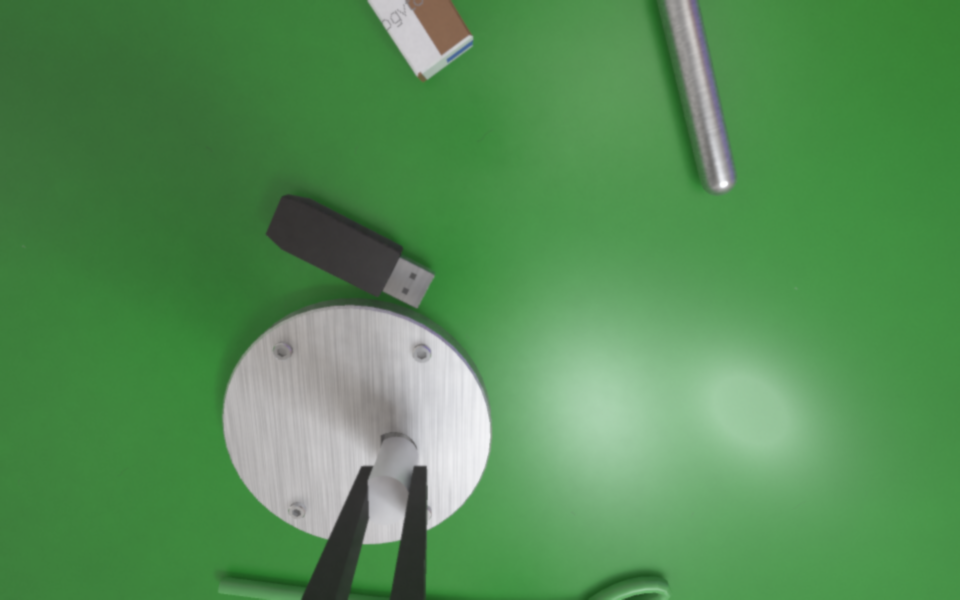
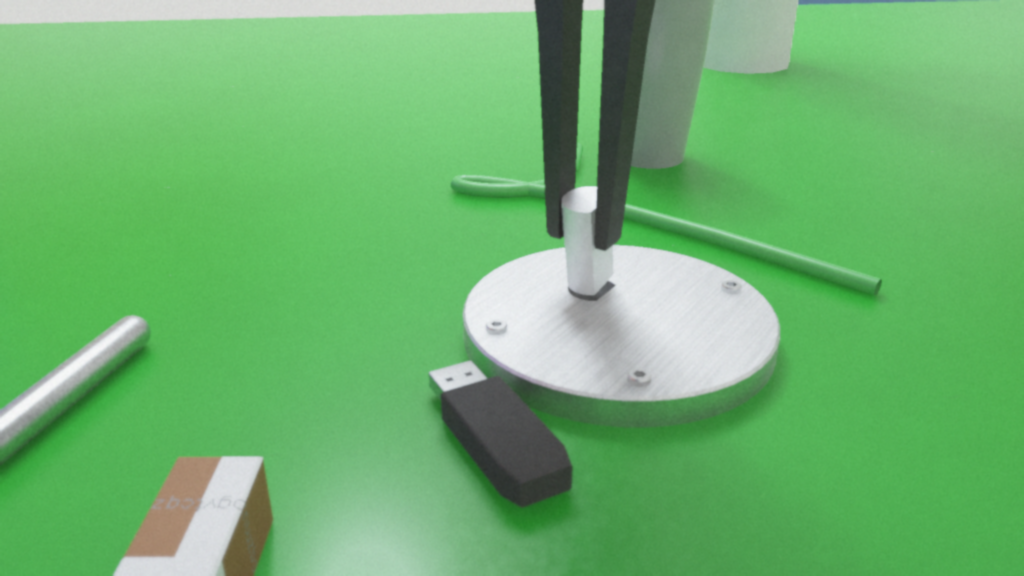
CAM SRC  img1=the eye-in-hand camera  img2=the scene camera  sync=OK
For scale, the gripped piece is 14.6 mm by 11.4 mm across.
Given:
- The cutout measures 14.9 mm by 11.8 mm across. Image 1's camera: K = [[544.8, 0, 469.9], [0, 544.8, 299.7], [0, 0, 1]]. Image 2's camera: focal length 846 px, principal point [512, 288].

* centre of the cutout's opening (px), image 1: [394, 452]
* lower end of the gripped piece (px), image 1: [396, 457]
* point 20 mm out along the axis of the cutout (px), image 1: [385, 490]
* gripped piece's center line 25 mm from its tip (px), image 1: [385, 496]
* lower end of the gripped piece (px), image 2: [591, 280]
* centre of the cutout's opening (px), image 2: [593, 288]
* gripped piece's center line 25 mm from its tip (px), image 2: [588, 206]
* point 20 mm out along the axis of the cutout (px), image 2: [596, 226]
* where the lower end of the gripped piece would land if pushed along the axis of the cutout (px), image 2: [591, 287]
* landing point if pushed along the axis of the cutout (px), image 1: [397, 454]
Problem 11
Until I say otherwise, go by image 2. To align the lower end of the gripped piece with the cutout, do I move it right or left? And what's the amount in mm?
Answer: right, 0.5 mm
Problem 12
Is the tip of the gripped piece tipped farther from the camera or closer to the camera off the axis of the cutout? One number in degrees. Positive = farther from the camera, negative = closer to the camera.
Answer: 8
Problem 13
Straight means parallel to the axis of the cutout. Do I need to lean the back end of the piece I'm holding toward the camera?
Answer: No.
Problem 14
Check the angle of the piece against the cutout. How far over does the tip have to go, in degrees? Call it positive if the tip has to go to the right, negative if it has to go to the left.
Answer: -5°
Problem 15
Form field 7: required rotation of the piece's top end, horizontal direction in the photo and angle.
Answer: Right, 5°
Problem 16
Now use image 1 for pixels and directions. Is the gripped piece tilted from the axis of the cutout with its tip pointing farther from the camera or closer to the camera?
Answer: farther
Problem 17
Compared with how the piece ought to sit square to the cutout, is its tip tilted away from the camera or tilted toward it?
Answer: Away from the camera
